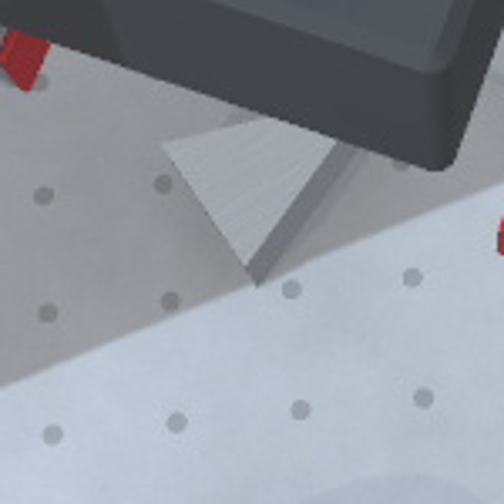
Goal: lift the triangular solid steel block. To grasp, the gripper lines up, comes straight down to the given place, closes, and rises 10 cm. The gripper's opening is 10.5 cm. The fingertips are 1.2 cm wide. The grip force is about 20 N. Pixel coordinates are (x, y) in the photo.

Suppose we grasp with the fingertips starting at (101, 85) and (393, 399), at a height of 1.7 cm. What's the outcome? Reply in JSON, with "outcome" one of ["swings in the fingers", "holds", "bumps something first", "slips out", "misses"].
{"outcome": "holds"}
